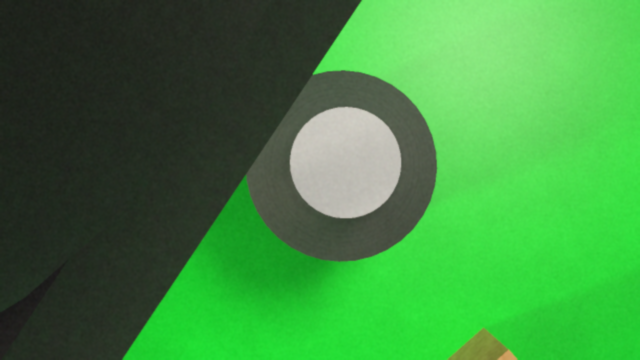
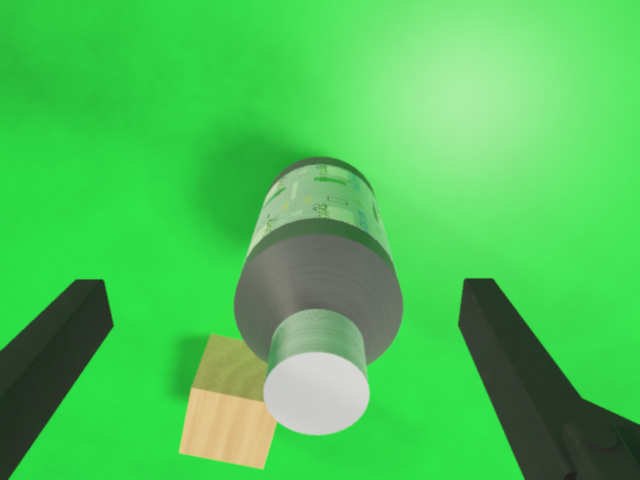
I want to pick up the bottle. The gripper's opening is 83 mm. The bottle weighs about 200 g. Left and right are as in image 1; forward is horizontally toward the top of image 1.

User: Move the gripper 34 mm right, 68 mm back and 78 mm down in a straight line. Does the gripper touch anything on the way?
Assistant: Yes
